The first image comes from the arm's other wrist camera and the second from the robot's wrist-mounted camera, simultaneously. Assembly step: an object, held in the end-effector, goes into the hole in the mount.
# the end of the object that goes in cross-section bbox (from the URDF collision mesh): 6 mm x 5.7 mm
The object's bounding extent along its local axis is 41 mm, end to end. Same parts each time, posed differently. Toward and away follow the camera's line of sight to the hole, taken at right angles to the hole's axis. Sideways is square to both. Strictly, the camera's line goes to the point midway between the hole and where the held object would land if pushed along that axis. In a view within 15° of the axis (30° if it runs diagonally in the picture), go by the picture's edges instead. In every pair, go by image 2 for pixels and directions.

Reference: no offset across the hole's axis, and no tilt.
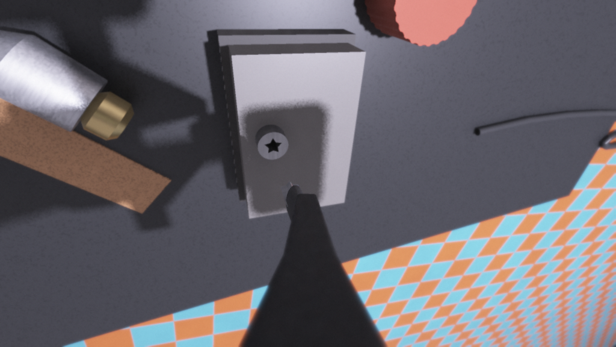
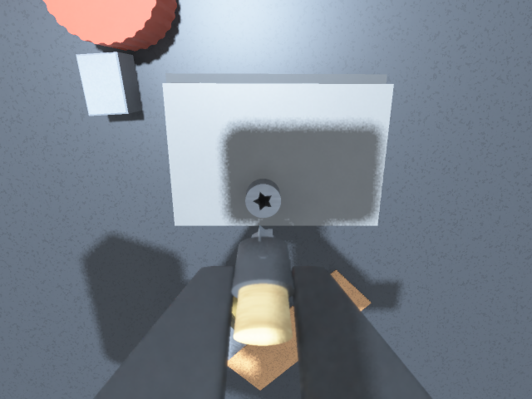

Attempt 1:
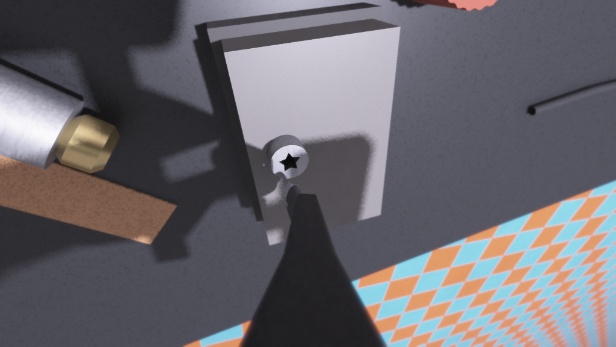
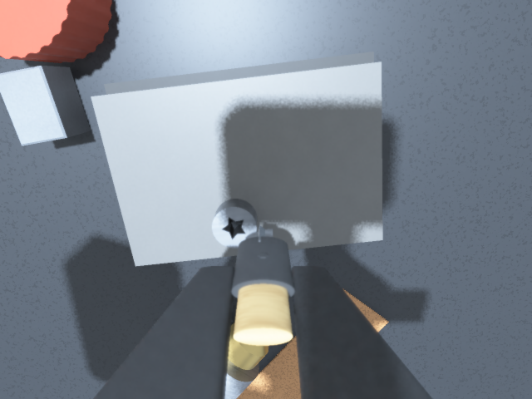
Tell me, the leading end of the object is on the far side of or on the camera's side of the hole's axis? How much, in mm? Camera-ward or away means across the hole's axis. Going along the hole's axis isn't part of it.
0.0 mm

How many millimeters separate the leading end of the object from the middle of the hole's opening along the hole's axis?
2.7 mm

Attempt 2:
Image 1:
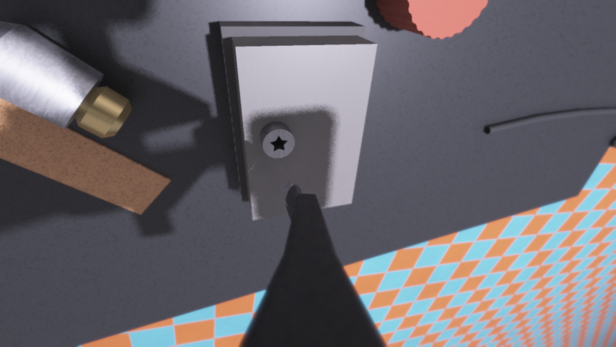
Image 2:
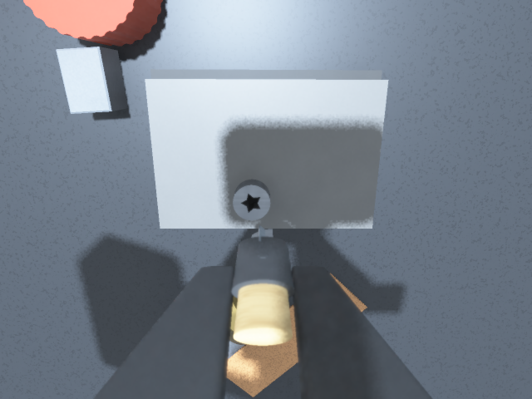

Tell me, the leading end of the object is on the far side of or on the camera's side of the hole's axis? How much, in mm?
Far side, 1.1 mm

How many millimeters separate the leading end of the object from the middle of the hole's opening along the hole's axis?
23.1 mm

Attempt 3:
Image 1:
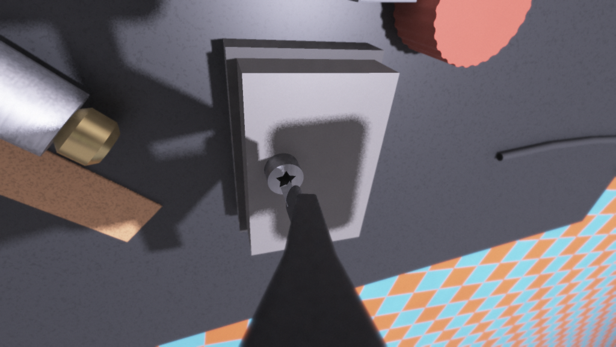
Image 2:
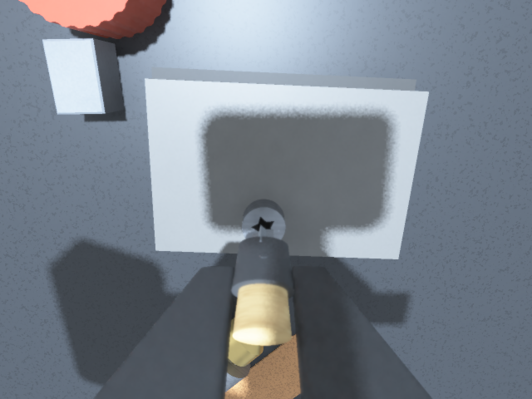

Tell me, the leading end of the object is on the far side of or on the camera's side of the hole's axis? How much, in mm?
0.0 mm

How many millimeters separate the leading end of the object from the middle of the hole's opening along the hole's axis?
5.0 mm

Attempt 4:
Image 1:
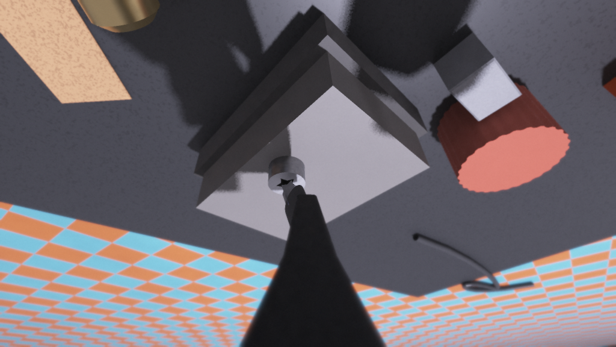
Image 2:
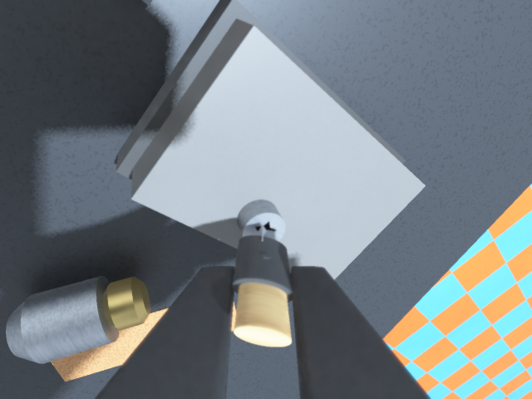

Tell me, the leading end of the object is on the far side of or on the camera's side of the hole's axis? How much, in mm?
Camera's side, 1.2 mm

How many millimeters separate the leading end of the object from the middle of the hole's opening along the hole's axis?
2.4 mm
